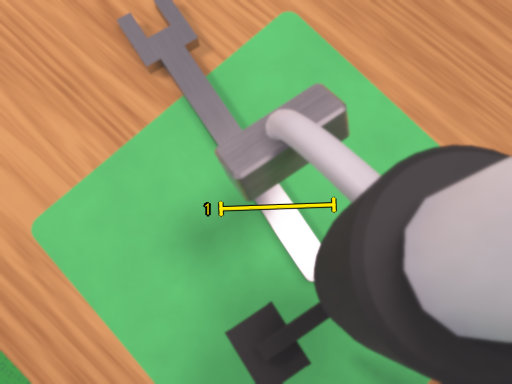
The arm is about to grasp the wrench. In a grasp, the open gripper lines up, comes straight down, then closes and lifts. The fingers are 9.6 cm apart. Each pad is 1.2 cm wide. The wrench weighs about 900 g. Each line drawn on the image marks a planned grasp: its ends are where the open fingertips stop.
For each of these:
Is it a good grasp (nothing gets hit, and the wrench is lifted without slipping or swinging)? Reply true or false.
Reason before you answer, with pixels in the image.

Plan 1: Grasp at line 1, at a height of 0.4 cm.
Open fingertips: (221, 208) and (333, 204)
Way in: clear.
The fingers overlap it by 1.0 cm from their tips.
Width at the pads: 3.6 cm
Once gripped, the pads press on it about 30° from head-on.
Weight: about 900 g
Center of mass: (218, 121), 9.0 cm horizontally from the middle of where it's gripped
That's more twist than the pads can resist.
Answer: false
